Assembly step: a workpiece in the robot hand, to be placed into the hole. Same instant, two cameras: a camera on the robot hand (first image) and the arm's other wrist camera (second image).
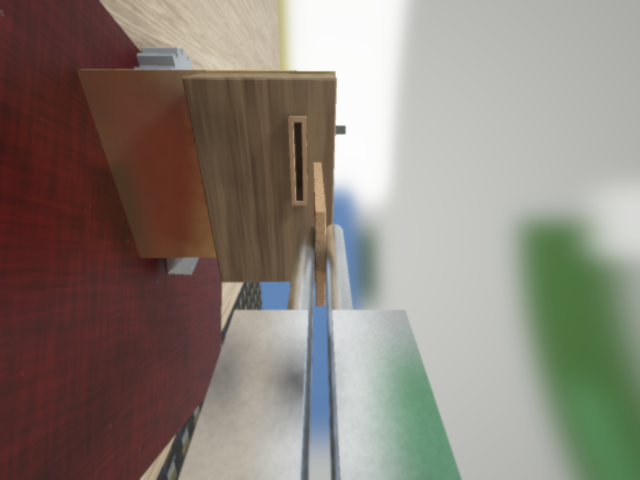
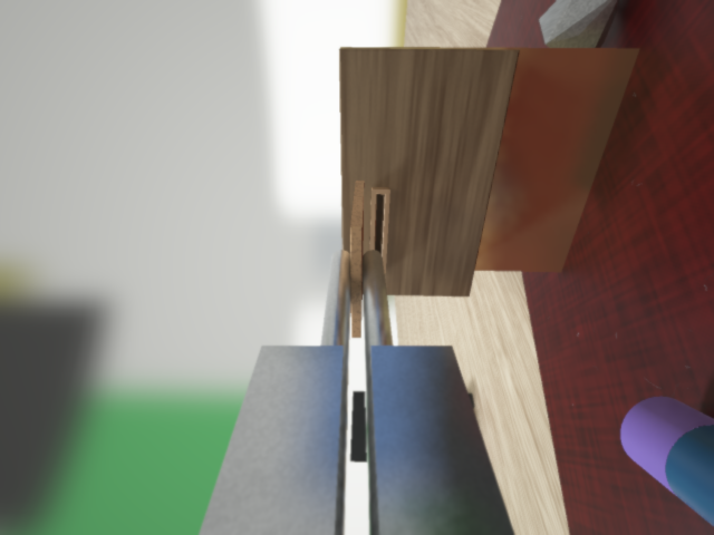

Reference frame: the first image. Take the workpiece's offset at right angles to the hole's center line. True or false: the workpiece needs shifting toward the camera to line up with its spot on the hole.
True
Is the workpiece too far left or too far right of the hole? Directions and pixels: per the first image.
right
